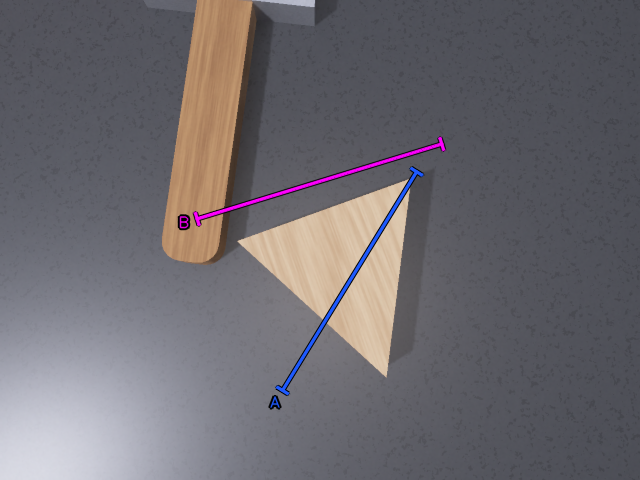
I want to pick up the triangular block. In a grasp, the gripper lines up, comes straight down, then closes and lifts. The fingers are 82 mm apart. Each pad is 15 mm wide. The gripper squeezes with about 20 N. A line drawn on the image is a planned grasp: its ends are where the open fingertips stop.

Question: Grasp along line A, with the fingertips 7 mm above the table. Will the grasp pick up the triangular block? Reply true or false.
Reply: true
